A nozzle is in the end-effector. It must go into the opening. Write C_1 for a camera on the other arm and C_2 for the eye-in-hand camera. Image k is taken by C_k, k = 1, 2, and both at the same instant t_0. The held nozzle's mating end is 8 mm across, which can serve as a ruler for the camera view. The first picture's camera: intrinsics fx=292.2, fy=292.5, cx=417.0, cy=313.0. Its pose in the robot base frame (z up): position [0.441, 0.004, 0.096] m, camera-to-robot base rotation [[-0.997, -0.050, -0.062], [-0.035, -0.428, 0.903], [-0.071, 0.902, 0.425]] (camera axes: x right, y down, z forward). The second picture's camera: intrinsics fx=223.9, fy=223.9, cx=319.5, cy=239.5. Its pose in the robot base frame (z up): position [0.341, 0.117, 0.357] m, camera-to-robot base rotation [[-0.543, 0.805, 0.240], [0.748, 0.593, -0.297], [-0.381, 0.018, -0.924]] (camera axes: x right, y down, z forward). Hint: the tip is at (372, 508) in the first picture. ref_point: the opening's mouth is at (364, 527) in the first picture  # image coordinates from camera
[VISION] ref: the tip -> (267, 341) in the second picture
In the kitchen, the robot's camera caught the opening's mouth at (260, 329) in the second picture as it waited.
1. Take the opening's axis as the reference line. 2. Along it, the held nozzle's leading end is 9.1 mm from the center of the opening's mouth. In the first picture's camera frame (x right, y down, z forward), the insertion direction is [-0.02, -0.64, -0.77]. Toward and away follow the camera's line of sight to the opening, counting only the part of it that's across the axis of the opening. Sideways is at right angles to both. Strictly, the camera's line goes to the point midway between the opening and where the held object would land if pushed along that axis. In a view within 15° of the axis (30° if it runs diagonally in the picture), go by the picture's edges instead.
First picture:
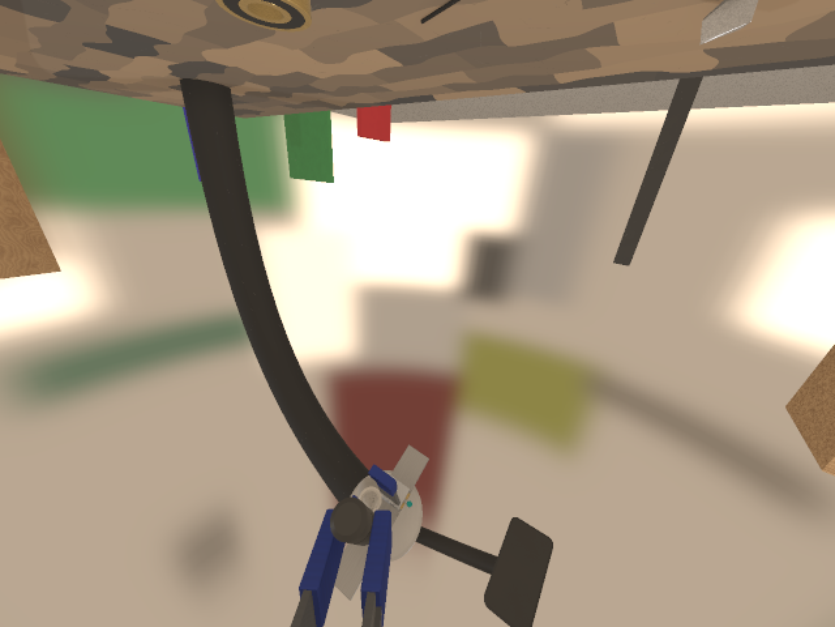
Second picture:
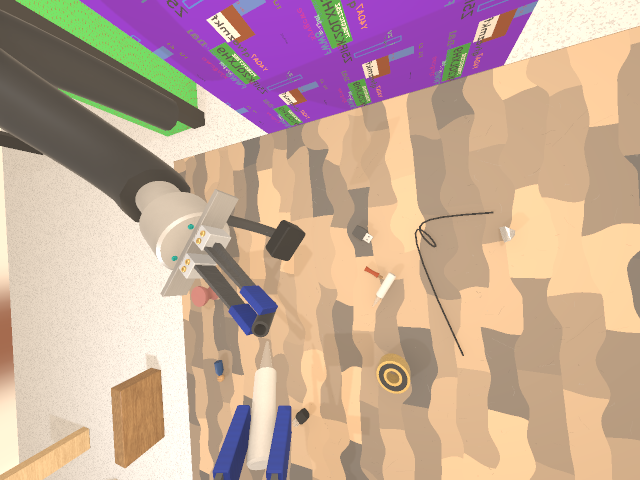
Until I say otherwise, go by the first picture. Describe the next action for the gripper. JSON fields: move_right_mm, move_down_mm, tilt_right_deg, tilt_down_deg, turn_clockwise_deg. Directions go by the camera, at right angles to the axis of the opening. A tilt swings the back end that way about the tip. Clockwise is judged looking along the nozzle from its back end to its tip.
{"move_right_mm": -1.1, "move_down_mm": 7.4, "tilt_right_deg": 12, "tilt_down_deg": 17, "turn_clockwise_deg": 0}
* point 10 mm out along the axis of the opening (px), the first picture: (368, 529)
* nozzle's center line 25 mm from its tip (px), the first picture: (369, 498)
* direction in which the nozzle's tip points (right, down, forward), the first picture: [0.19, -0.38, -0.91]
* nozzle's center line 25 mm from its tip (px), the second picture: (265, 381)
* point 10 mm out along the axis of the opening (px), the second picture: (256, 338)
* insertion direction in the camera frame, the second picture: [-0.02, -0.19, 0.98]
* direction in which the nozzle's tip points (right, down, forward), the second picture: [-0.15, -0.50, 0.85]
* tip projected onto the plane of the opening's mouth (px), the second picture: (270, 333)
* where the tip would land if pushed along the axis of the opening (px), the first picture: (369, 506)
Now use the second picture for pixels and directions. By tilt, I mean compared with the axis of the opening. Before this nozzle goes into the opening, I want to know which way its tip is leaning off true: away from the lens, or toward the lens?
Toward the lens
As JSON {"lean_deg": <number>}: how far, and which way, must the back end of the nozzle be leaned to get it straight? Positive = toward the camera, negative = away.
{"lean_deg": 16}
